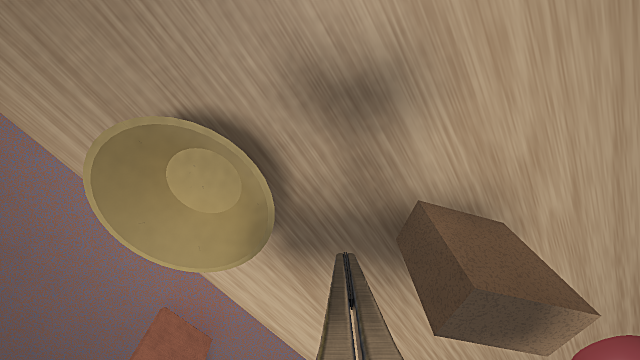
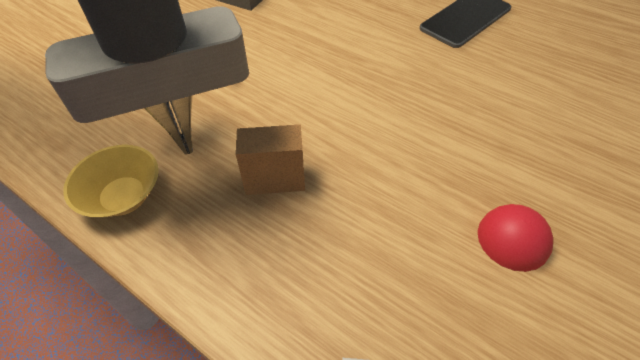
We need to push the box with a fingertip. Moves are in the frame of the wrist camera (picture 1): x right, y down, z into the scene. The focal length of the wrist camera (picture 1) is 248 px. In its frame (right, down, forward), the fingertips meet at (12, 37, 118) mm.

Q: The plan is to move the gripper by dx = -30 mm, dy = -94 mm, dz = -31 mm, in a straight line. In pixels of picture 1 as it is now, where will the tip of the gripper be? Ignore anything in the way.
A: (269, 16)

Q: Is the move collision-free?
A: Yes.

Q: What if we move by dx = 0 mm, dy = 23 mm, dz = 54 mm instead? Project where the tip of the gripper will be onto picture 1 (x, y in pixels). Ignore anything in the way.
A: (337, 266)

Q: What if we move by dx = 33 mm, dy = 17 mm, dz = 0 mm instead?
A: (414, 292)

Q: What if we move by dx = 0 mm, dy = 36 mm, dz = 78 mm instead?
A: (335, 272)

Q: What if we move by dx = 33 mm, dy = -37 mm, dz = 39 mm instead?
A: (390, 178)

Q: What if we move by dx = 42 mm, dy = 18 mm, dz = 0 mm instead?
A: (432, 295)

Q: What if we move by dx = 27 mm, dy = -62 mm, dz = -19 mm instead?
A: (418, 117)

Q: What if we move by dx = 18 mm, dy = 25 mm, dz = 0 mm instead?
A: (383, 309)

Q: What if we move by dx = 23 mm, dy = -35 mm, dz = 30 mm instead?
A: (378, 183)
